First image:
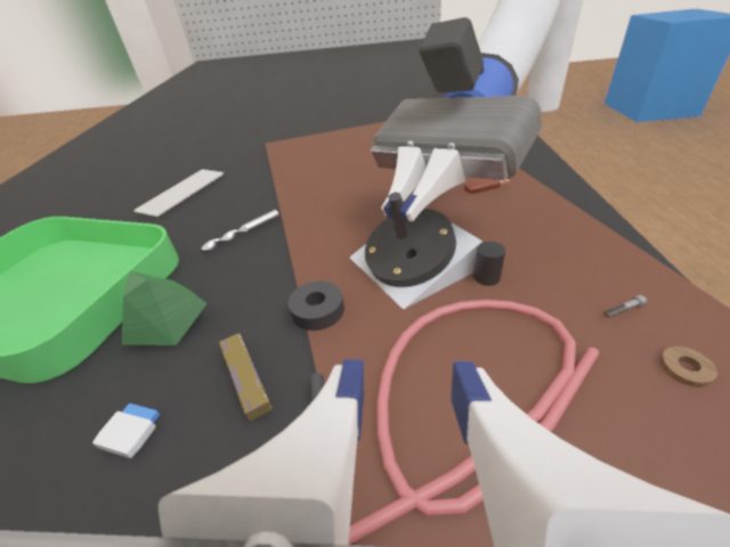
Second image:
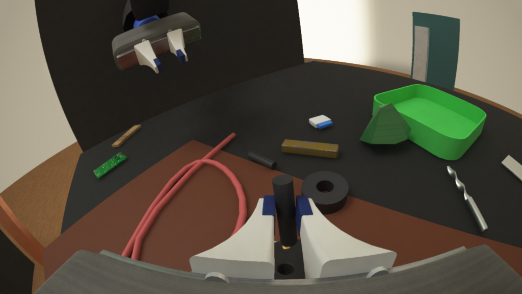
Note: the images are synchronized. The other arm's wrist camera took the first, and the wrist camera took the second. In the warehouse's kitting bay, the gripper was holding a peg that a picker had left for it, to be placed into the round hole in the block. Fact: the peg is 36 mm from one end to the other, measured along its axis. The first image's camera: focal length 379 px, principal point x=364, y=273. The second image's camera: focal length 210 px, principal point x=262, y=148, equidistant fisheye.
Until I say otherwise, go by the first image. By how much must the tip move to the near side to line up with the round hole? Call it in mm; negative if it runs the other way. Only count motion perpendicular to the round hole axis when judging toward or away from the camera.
0.7

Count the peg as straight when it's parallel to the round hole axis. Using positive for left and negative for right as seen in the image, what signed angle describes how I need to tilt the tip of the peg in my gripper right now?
-10°

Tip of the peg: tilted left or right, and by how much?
Left by 10°
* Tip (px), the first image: x=402, y=234
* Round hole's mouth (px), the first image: x=410, y=253
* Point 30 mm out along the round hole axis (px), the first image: x=398, y=227
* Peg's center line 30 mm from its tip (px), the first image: x=395, y=203
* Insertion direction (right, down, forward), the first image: [0.38, 0.58, 0.72]
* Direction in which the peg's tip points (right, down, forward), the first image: [0.21, 0.63, 0.75]
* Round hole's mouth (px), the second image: x=285, y=268
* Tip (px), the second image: x=288, y=240
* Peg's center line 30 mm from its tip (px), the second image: x=283, y=192
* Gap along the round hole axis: 21.4 mm
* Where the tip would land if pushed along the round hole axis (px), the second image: x=286, y=269
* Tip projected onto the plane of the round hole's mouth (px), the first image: x=410, y=252
